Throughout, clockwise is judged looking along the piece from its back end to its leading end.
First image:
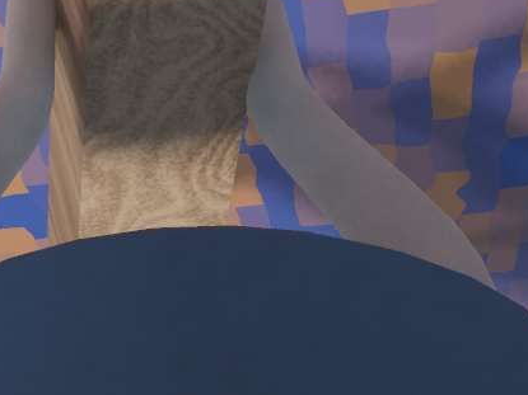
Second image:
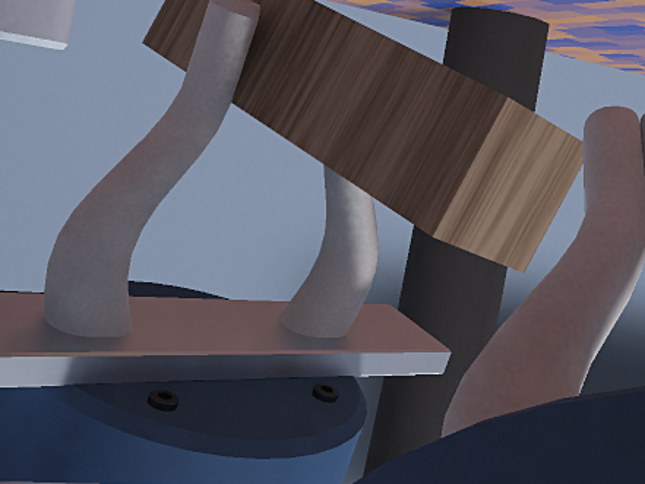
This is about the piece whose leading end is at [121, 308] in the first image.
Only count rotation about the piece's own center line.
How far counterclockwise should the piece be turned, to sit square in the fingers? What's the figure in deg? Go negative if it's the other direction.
-12

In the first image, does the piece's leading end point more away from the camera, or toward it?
away
